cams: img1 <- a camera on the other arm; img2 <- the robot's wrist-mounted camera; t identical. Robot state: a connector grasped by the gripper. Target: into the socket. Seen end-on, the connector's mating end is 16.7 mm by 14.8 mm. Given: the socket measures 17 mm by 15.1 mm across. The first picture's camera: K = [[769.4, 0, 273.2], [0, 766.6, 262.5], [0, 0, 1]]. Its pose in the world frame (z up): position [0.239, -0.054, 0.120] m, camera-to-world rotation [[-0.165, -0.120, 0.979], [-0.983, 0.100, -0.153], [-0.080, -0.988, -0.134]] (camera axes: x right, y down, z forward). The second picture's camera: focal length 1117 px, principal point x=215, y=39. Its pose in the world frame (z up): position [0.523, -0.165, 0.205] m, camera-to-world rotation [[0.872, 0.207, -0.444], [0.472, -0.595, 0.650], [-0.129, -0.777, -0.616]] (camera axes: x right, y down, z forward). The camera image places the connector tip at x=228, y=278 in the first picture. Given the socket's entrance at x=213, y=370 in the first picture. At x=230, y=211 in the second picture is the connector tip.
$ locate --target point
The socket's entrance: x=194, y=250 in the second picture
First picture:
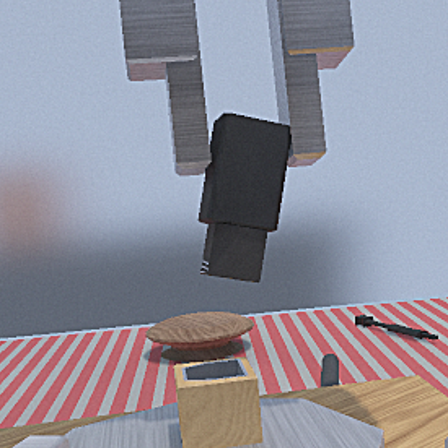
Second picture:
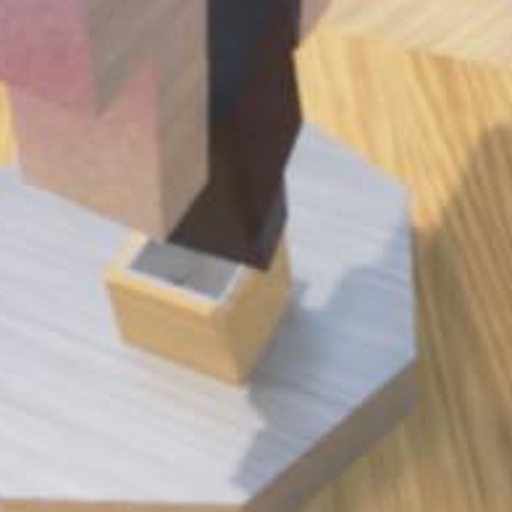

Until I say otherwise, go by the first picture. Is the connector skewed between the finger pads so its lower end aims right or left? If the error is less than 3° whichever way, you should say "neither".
left
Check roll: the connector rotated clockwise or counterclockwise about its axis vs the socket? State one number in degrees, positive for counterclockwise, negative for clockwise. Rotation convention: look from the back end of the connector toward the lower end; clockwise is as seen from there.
+5
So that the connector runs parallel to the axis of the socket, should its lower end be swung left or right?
right
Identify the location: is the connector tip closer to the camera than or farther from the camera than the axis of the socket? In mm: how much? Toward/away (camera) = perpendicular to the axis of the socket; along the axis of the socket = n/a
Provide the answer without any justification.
farther, 14.5 mm
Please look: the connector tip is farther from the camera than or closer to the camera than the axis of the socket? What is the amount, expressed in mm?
farther, 14.5 mm
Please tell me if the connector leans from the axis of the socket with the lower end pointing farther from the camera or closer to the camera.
closer
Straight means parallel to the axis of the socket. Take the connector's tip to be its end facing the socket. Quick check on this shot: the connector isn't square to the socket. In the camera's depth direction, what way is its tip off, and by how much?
Toward the camera, 9°
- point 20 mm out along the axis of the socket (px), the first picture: x=206, y=299
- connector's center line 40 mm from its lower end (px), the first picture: x=249, y=143
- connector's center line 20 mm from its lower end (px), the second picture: x=211, y=142
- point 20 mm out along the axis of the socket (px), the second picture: x=176, y=165
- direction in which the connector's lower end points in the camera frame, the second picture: [0.13, 0.57, 0.81]
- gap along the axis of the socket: 23.1 mm
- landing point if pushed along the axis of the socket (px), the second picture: x=248, y=311
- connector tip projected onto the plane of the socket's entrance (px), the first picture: x=235, y=355
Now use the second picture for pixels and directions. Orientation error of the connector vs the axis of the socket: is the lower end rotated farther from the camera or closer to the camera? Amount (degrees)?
farther, 16°
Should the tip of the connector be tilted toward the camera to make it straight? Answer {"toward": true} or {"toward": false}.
{"toward": true}
